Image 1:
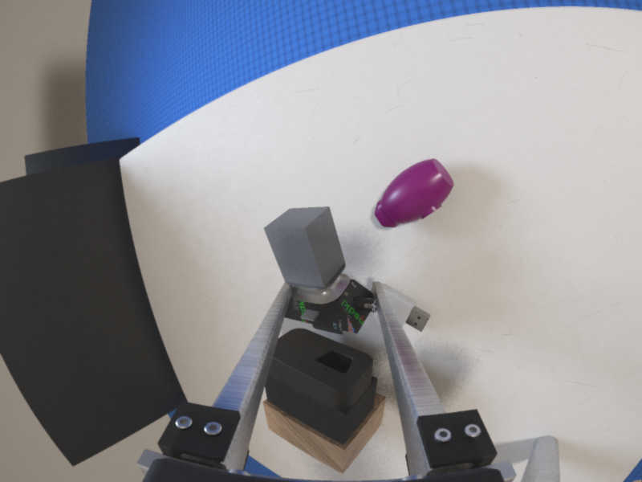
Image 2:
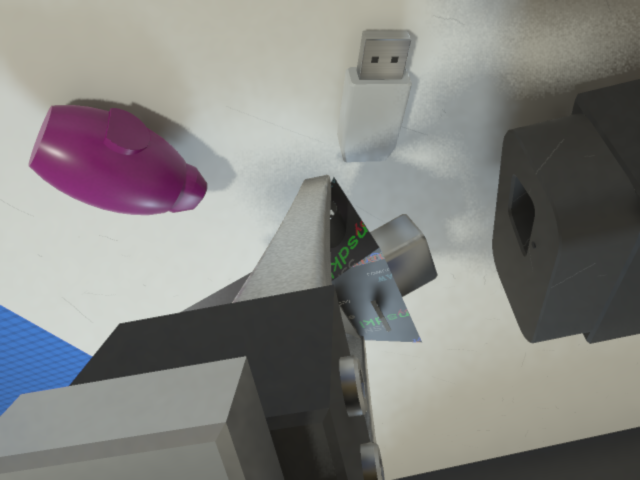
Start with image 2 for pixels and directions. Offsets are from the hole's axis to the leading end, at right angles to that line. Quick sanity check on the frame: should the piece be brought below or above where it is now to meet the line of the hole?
Above
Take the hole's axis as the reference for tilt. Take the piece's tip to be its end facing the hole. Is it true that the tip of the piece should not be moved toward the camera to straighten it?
No
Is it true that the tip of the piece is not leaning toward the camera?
Yes
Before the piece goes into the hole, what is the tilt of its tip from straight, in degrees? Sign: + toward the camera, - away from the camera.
-3°
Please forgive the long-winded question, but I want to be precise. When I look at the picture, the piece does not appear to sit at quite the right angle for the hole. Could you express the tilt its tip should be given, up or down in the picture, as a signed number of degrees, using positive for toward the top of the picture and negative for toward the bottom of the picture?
-17°
